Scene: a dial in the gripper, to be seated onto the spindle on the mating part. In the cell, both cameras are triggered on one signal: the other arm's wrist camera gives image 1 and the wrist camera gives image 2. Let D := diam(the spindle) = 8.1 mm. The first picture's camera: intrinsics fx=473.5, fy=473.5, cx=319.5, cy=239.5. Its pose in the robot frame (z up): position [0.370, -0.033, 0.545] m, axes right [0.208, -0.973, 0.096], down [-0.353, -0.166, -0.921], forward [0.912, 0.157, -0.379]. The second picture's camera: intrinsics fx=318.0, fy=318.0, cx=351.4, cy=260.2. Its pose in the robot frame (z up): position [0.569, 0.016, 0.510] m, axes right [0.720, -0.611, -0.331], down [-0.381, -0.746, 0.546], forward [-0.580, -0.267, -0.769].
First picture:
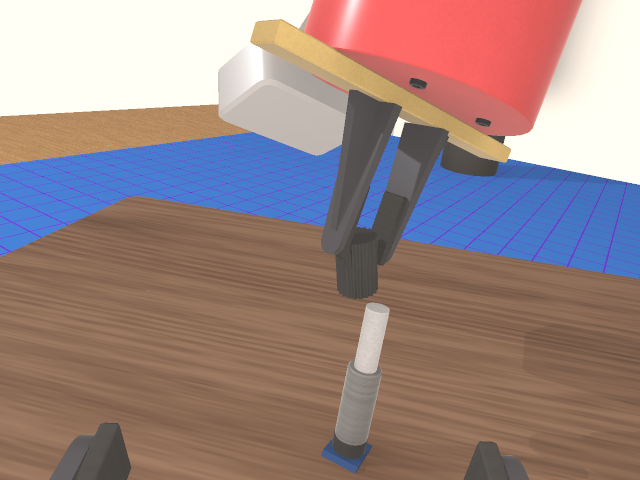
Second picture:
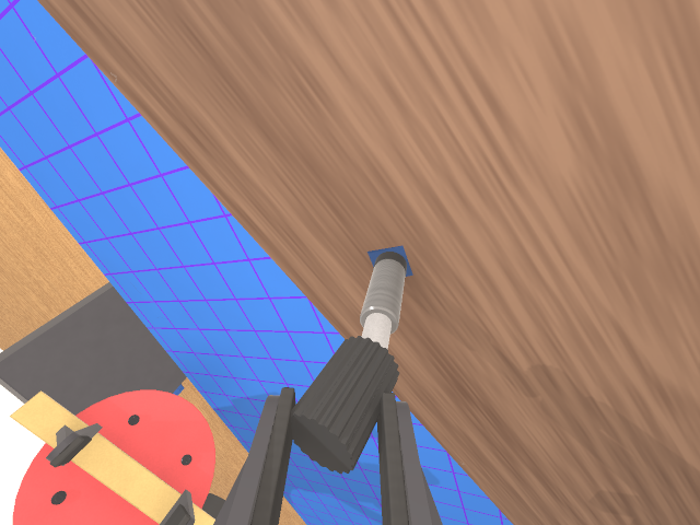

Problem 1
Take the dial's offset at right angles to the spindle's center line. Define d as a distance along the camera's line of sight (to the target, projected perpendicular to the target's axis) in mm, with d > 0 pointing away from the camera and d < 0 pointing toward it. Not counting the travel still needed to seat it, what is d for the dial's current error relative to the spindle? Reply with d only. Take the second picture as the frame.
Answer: -11.8
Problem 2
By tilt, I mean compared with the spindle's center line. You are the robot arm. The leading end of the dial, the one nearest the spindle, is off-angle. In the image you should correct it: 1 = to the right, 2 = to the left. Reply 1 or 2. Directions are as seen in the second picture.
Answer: 2
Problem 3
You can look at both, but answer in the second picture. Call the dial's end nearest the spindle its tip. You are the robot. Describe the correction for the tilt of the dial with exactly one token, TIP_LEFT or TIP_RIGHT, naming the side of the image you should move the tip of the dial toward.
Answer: TIP_LEFT
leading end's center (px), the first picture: x=357, y=288
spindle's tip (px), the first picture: x=377, y=307
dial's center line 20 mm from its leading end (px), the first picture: x=355, y=237
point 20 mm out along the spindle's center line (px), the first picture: x=389, y=252
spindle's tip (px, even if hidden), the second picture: x=365, y=385
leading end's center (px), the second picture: x=369, y=361
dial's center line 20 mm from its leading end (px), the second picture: x=320, y=440
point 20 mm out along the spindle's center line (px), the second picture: x=347, y=470
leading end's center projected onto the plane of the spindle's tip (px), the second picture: x=370, y=354
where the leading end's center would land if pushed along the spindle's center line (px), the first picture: x=356, y=293
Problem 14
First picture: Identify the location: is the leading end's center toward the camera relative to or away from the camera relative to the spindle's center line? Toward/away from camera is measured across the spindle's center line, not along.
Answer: away
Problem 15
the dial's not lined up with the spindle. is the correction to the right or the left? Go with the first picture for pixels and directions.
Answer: to the right
